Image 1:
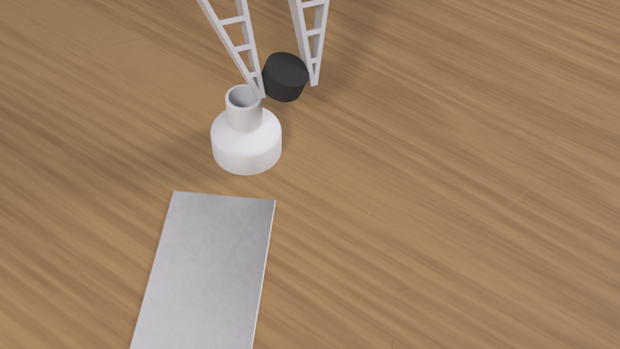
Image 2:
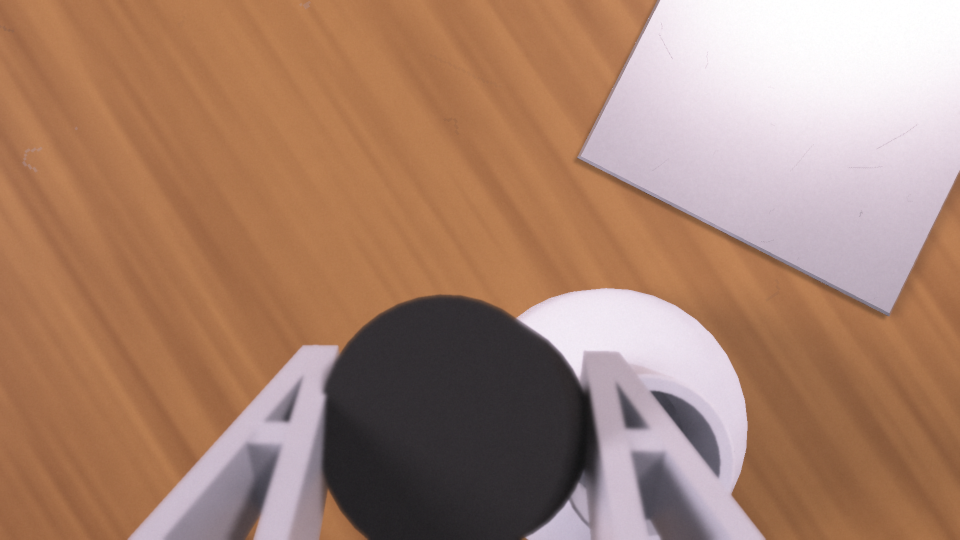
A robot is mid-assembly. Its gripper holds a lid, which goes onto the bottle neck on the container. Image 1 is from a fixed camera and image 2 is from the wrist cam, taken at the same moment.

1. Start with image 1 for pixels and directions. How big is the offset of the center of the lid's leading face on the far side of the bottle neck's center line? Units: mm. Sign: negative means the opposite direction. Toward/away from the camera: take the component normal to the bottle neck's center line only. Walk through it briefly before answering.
Image 1: leading end at (280, 85), bottle neck at (243, 96)
Image 2: leading end at (476, 428), bottle neck at (648, 462)
Let g be the gap along the axis, d the offset away from image 1's camera, and s the offset to the right in image 1
s ≈ 20.9 mm
In image 1 it looks 5.2 mm out along the axis: 0.71 g + 0.7 d - 0.03 s = 5.2
In image 2 it looks 10.1 mm across the axis (down is positive): 0.9 d + 0.43 s = 10.1
Solving: g = 7.0 mm, d = 1.2 mm
Final answer: 1.2
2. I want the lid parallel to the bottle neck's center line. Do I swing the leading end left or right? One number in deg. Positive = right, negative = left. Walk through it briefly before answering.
Leading end at (280, 85)
10 mm back along its center line: (285, 73)
If it were straight, that would be at (280, 71)
The difference has a component of 5.6 px right
At about 1.82 px/mm, that's 5.6 / 1.82 = 3.1 mm
Its back end leans asin(3.1 / 10) = 18° that way, so its leading end points left
Final answer: 18
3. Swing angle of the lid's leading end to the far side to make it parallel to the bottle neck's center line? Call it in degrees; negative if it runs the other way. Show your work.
Leading end at (280, 85)
10 mm back along its center line: (285, 73)
If it were straight, that would be at (280, 71)
The difference has a component of 1.0 px to the near side
At about 1.25 px/mm, that's 1.0 / 1.25 = 0.8 mm
Its back end leans asin(0.8 / 10) = 5° that way, so its leading end points to the far side
Final answer: -5
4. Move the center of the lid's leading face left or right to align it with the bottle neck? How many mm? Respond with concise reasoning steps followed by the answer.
Leading end at (280, 85), bottle neck at (243, 96)
Gap along the axis ≈ 6.7 mm
Pushed straight on, it lands at (280, 93)
Its miss has a component of 36.9 px right
Scale that way ≈ 1.77 px/mm
Offset = 36.9 / 1.77 = 20.8 mm
Final answer: Left, 20.8 mm
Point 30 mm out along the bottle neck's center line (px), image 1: (240, 56)
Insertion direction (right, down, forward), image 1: [-0.02, 0.63, 0.78]
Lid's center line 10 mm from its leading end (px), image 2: (449, 426)
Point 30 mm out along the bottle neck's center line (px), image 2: (723, 532)
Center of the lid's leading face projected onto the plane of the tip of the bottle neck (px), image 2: (476, 420)
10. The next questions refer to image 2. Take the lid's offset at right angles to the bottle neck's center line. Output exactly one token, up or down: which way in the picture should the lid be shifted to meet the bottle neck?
down
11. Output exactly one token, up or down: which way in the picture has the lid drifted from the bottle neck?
up
